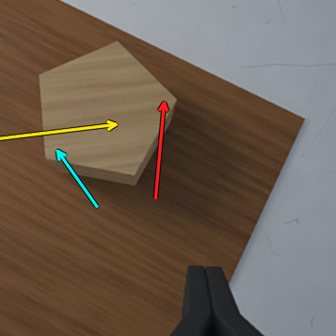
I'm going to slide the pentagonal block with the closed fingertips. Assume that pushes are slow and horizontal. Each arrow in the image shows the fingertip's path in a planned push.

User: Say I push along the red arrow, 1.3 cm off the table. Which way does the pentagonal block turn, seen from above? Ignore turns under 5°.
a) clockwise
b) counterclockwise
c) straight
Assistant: b
